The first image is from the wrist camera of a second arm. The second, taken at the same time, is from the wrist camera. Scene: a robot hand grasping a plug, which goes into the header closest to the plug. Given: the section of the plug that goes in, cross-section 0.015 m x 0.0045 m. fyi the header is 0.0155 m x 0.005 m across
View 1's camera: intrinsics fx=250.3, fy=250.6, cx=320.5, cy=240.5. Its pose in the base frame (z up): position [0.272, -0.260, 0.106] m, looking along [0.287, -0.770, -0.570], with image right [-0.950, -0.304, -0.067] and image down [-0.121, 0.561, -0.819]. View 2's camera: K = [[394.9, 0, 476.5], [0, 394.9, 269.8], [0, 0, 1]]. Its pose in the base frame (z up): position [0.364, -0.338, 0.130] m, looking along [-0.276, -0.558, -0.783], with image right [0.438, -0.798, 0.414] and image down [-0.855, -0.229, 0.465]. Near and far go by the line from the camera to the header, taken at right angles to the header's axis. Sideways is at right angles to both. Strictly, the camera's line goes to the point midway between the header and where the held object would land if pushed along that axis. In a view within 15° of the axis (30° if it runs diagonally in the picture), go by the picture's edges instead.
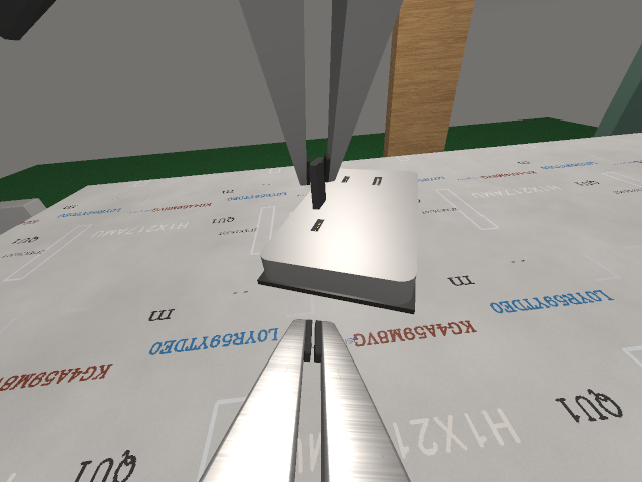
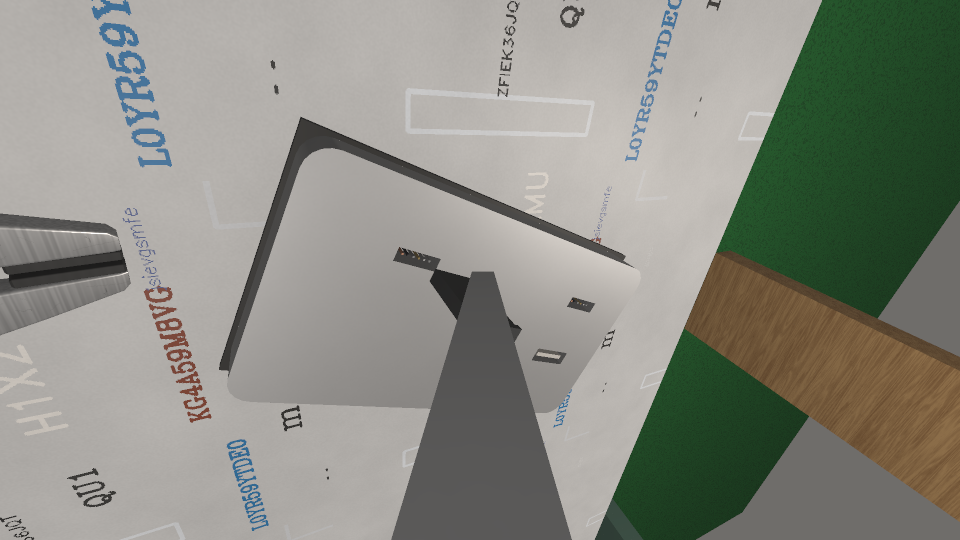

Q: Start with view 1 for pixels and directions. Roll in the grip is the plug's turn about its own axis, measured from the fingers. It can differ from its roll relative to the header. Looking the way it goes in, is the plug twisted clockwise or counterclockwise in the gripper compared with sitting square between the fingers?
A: It's twisted clockwise in the gripper.

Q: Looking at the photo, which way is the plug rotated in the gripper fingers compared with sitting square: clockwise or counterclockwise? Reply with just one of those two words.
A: clockwise

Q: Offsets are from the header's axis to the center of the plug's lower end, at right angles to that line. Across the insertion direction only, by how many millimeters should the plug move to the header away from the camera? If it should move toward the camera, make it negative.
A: -8 mm

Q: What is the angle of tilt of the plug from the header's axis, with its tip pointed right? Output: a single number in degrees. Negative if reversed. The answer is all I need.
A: 0

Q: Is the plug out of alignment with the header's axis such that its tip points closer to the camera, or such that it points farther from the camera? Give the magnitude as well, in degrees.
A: 1 deg closer
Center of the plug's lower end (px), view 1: (319, 204)
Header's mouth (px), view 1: (317, 224)
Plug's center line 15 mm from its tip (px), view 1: (318, 183)
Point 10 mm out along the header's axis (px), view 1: (316, 211)
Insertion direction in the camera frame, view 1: [0.07, 0.82, 0.57]
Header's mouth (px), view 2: (417, 259)
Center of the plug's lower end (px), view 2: (452, 279)
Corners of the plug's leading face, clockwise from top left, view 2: (435, 268), (473, 278), (467, 290), (429, 280)
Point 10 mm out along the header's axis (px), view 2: (427, 274)
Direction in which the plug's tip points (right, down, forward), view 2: [-0.43, -0.46, 0.77]
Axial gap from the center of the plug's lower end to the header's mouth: 11 mm
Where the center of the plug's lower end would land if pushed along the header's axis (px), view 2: (440, 264)
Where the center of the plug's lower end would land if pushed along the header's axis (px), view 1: (320, 218)
